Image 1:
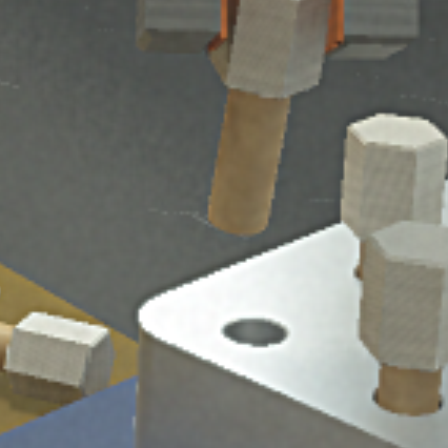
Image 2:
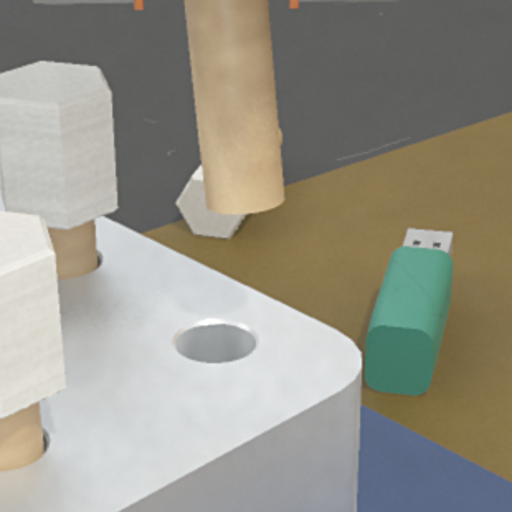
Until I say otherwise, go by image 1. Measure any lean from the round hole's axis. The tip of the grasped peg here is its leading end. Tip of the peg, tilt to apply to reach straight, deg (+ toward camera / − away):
8°
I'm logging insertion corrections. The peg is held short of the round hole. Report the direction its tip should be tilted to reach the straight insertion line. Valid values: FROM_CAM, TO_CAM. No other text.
TO_CAM
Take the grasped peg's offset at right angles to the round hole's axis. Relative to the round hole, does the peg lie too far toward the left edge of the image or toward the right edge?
It lies too far toward the left edge.
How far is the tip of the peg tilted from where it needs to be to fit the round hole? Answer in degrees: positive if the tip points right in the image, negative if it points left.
-6°
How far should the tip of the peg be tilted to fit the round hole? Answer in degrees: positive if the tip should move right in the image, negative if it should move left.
+6°
